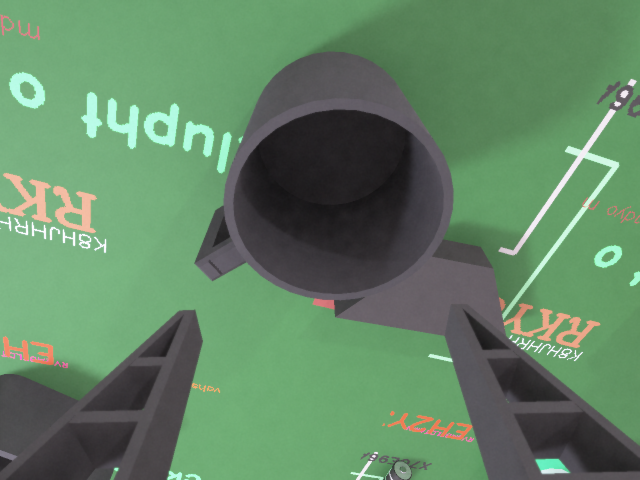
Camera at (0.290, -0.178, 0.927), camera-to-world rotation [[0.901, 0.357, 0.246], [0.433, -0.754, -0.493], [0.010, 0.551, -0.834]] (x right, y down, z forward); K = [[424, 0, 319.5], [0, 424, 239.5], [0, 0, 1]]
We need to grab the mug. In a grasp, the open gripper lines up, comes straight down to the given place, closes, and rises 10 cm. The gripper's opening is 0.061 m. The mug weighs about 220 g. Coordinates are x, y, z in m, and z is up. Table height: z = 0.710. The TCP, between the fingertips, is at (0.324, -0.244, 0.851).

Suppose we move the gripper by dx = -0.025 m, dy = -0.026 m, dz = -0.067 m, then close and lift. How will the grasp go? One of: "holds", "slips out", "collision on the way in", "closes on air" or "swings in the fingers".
holds
